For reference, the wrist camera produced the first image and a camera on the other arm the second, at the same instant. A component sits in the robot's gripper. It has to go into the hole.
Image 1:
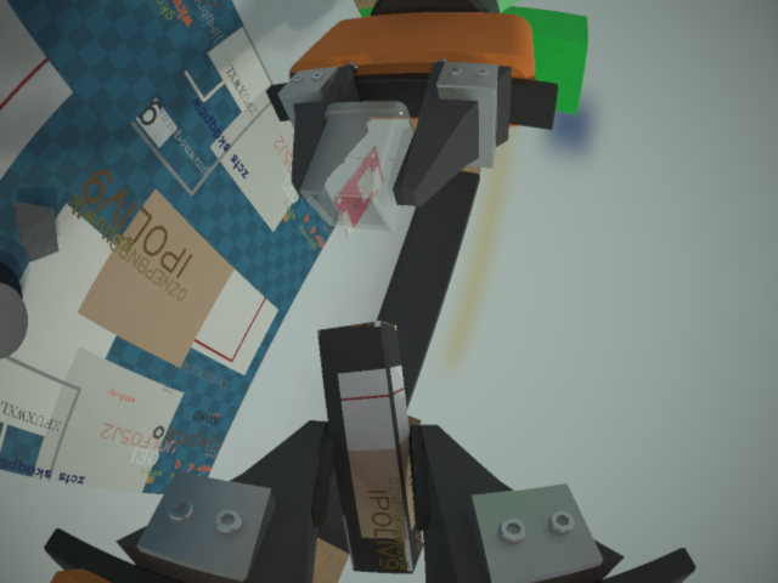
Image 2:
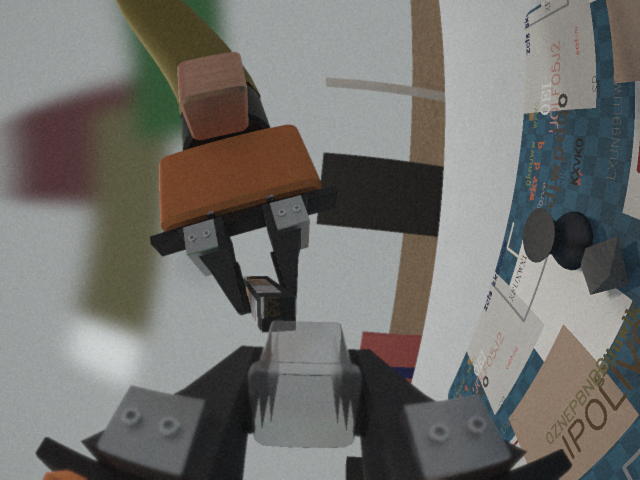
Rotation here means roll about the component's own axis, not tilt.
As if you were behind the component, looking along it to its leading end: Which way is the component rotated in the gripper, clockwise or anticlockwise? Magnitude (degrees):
anticlockwise, 17 degrees

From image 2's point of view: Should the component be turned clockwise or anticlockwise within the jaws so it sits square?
anticlockwise

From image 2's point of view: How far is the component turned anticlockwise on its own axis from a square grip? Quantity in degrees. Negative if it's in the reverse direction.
-17
